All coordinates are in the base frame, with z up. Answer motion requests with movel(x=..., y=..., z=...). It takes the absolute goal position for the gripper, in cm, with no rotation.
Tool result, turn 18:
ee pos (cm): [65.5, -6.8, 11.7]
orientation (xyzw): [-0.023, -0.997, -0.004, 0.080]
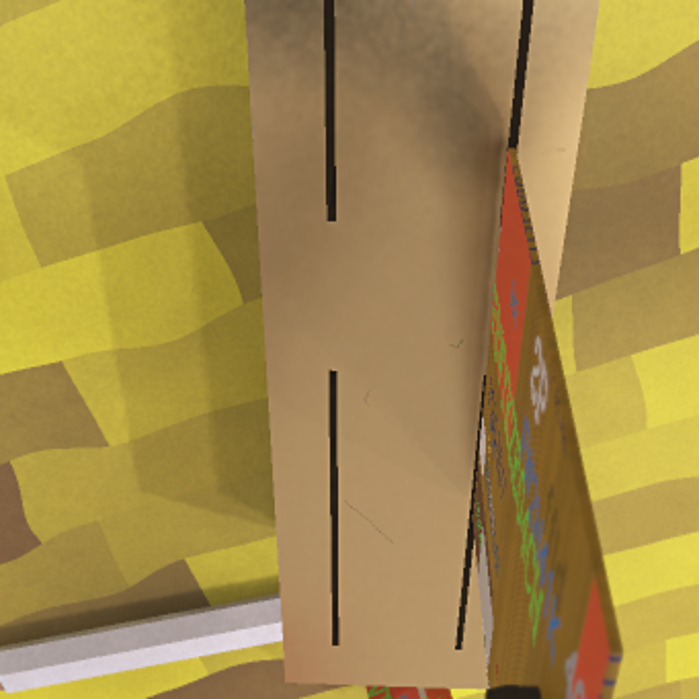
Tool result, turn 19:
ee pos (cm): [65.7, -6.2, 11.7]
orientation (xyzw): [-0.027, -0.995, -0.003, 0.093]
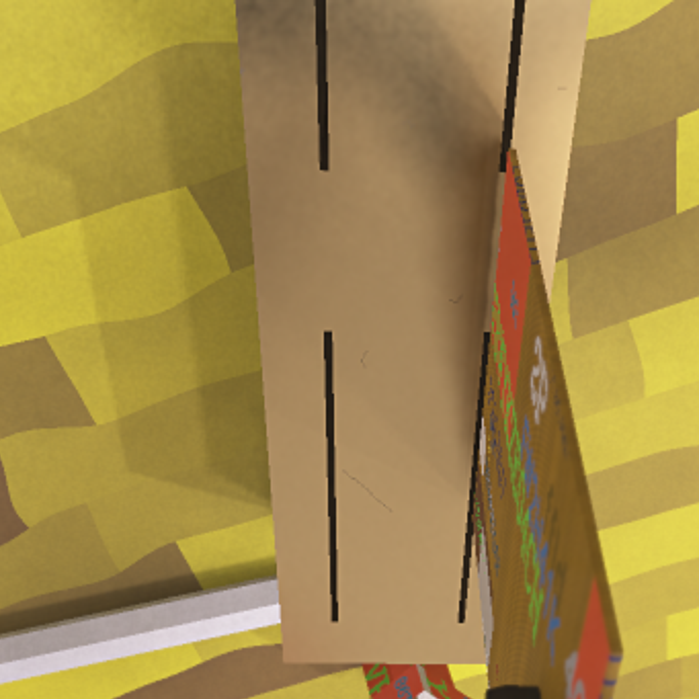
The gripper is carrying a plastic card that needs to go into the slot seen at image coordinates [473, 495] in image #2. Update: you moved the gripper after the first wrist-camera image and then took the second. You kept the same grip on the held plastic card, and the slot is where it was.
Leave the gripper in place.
movel(x=65.7, y=-6.2, z=11.7)
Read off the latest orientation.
[-0.027, -0.995, -0.003, 0.093]
